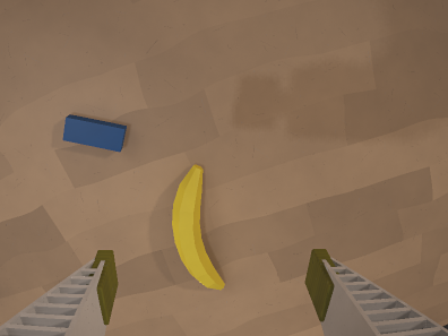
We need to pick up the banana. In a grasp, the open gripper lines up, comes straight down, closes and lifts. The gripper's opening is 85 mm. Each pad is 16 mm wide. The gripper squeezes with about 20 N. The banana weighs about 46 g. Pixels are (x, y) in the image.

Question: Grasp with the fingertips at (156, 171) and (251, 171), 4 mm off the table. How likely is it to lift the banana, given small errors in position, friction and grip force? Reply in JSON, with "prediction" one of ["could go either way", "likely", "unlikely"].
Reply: {"prediction": "could go either way"}
